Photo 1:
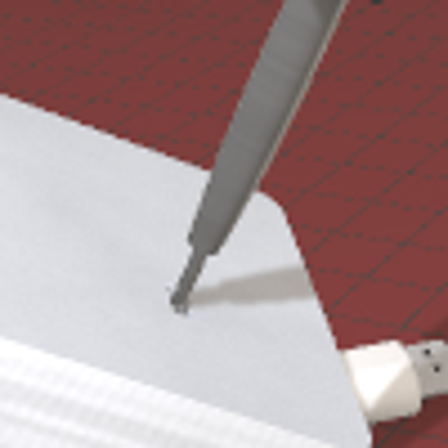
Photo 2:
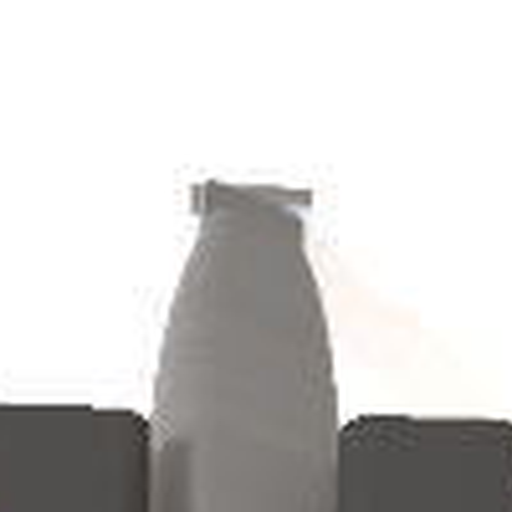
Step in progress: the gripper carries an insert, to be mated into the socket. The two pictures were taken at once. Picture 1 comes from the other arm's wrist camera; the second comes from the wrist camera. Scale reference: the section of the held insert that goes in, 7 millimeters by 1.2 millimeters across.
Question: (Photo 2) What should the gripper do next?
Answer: Roll the insert 22 degrees counterclockwise, as seen from its rear end. Then slide it straight in.
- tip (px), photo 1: [179, 299]
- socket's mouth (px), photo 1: [180, 300]
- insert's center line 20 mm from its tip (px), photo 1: [243, 160]
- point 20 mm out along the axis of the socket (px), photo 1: [244, 161]
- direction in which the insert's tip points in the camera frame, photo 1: [-0.42, 0.83, 0.38]
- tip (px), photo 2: [252, 202]
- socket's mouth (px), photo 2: [252, 204]
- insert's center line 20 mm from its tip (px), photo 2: [248, 322]
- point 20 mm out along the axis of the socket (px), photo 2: [248, 324]
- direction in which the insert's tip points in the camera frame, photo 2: [0.01, -0.47, 0.88]
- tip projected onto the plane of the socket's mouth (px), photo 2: [252, 201]
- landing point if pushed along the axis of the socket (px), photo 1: [179, 300]
